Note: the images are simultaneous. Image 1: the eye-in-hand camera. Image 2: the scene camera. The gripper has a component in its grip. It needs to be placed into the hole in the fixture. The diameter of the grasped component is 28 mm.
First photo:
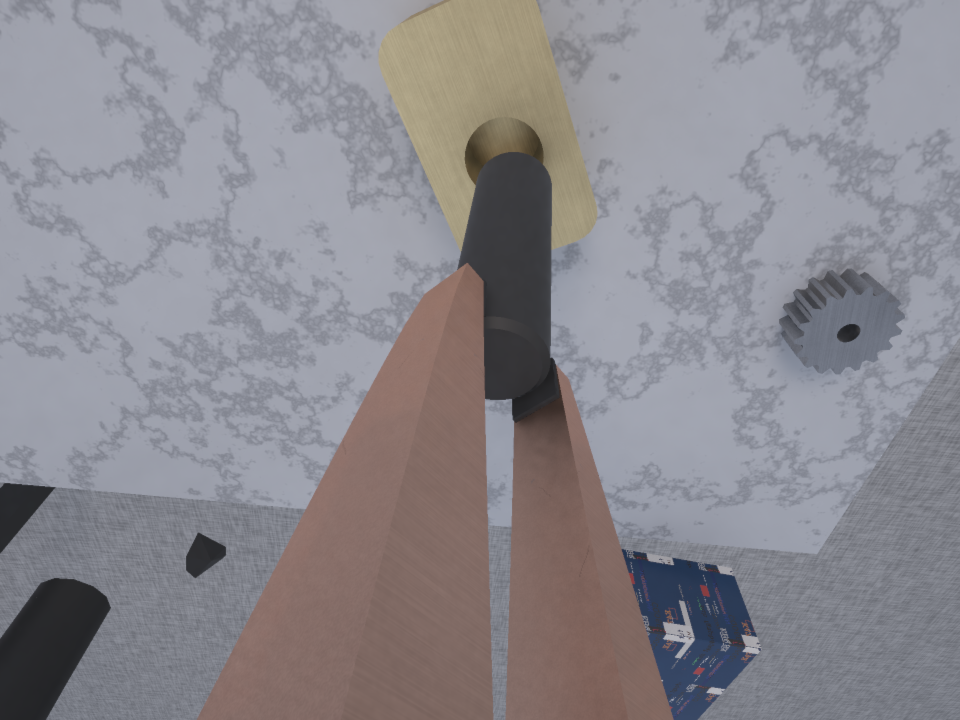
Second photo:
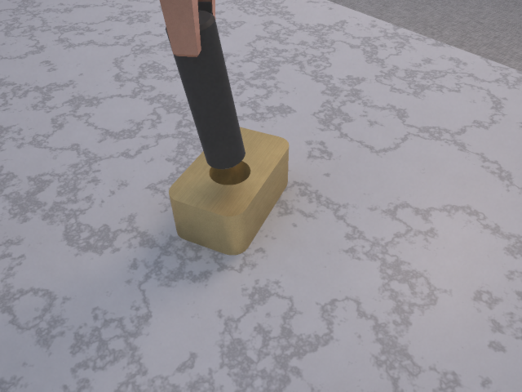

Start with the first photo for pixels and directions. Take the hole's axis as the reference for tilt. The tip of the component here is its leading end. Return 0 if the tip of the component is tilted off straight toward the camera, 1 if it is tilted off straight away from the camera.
0

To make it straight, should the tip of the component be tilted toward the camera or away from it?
The tip should be tilted 7° away from the camera.

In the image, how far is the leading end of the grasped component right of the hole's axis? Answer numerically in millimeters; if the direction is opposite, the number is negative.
3.5

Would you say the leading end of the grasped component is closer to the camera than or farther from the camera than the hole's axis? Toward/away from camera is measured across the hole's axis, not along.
Farther

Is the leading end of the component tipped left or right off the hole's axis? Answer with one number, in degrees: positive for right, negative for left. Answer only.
4

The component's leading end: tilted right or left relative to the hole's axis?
Right
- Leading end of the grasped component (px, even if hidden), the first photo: (514, 186)
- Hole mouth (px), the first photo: (504, 158)
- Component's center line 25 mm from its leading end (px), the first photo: (510, 219)
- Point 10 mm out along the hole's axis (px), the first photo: (504, 166)
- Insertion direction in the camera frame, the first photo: [0.03, -0.57, 0.82]
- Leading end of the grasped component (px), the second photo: (226, 157)
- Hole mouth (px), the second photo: (229, 171)
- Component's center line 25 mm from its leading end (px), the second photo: (218, 129)
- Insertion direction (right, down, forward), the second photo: [0.01, 0.74, 0.67]
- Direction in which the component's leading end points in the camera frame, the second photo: [0.15, 0.70, 0.70]
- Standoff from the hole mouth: 17.5 mm
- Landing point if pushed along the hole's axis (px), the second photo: (227, 177)
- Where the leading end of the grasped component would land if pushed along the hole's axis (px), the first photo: (513, 172)
